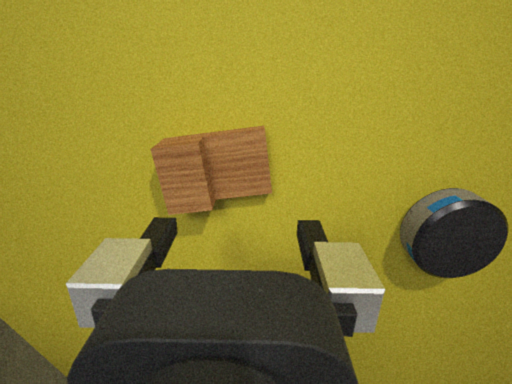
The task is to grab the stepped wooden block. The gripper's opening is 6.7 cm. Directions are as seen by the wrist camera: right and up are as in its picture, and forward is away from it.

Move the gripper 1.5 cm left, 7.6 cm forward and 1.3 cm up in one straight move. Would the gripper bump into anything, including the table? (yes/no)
no

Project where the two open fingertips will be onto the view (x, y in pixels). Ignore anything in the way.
(183, 198) and (265, 199)

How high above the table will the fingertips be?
4.4 cm

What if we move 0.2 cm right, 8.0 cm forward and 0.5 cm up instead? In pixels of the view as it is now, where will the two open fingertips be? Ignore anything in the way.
(205, 208) and (285, 209)

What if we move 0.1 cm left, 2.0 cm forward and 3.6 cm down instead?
(184, 278) and (290, 280)

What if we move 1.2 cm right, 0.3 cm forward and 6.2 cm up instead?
(200, 115) and (317, 118)

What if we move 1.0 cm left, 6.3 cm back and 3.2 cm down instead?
(99, 339) and (294, 342)

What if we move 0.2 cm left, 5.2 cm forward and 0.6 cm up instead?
(194, 208) and (284, 210)

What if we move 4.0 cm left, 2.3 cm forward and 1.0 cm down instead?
(124, 235) and (229, 237)

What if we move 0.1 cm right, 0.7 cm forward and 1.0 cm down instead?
(181, 241) and (296, 243)

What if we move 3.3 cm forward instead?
(190, 219) and (290, 221)
